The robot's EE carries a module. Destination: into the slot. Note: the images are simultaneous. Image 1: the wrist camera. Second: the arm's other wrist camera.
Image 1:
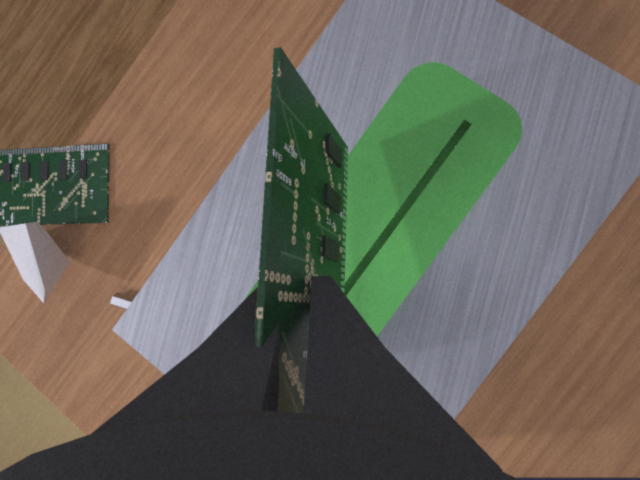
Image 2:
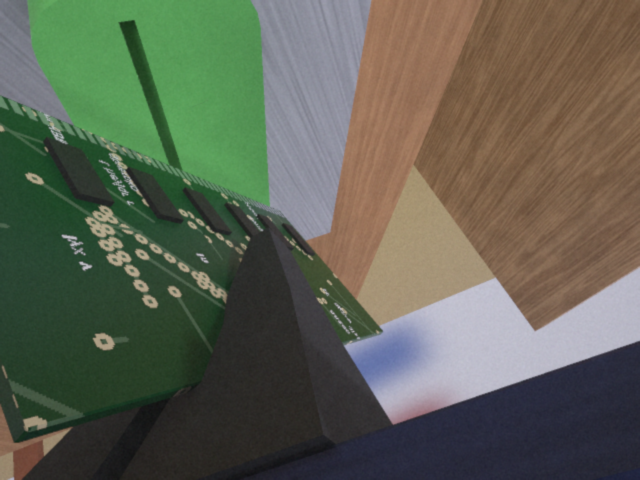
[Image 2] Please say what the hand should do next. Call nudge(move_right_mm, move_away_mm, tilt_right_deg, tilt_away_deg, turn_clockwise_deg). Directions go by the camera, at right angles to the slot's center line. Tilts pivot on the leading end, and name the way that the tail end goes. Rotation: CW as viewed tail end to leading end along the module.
nudge(0.6, 20.9, -14, 0, 36)
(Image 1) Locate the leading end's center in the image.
(341, 296)
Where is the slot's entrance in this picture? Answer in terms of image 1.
(381, 240)
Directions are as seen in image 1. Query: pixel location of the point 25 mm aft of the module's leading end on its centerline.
(313, 291)
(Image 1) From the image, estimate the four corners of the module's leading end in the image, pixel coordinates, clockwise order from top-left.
(343, 154), (348, 154), (340, 460), (334, 459)
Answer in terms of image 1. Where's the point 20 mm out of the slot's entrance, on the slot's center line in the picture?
(382, 238)
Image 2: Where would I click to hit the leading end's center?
(174, 170)
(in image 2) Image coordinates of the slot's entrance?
(182, 186)
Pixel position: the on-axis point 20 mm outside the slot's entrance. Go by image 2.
(200, 241)
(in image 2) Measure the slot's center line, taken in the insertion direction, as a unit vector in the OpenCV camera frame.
[-0.40, -0.78, 0.47]
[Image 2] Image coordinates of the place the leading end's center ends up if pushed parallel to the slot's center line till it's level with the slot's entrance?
(162, 132)
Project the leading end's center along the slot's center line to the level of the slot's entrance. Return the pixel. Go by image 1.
(345, 291)
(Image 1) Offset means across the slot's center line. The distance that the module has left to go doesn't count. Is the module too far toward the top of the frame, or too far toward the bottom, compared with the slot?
Too far toward the bottom
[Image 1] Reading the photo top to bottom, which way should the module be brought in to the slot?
Toward the top
